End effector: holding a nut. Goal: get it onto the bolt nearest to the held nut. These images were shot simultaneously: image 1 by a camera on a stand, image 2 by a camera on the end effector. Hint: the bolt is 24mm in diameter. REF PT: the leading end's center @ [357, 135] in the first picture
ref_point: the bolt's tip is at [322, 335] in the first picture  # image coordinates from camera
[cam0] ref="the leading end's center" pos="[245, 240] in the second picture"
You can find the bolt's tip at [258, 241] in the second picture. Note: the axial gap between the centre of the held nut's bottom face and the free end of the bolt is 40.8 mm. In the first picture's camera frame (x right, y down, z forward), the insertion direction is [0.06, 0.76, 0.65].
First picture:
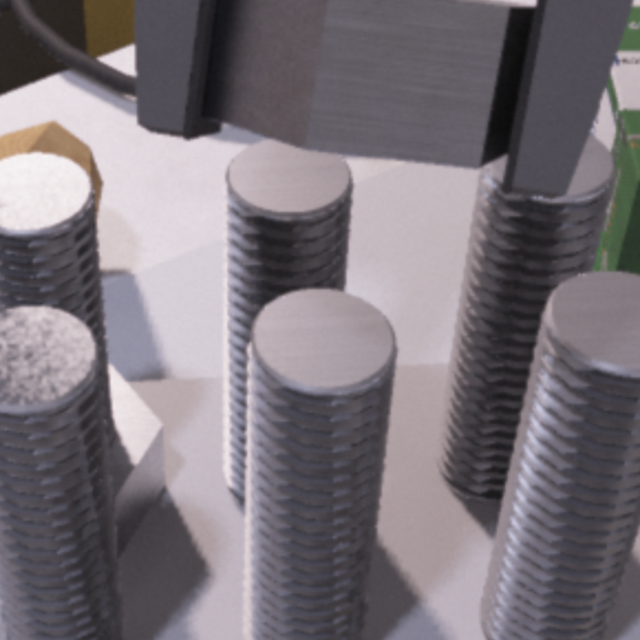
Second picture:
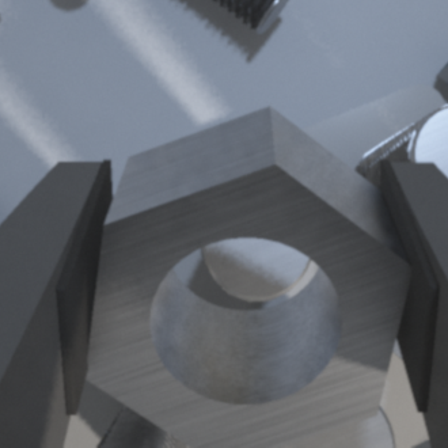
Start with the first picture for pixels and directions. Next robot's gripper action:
Tilt the nut's back end 5.1° to the left and 29.2° toward the viewer, pivoting on its leading end. Shift the nut 2.9 mm to the left and 0.7 mm away from the viewer. Then push it straight on.
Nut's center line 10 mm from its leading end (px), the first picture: [369, 63]
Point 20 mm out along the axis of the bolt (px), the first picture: [329, 242]
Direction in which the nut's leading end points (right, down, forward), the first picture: [-0.12, 0.97, 0.22]
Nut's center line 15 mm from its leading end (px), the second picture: [246, 299]
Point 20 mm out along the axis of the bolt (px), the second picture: [261, 241]
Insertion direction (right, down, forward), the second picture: [-0.03, 0.25, 0.97]
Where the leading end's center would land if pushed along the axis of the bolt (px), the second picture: [243, 240]
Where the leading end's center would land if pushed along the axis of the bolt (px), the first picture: [341, 340]
